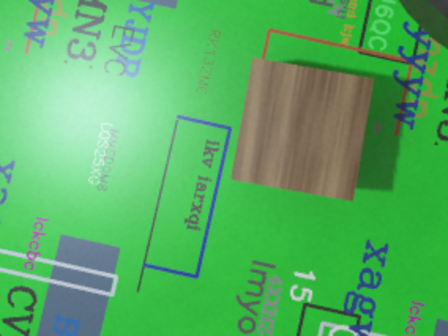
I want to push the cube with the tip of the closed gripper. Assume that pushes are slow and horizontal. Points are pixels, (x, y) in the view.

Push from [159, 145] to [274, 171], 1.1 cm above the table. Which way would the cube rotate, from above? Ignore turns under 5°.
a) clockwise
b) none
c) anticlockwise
c
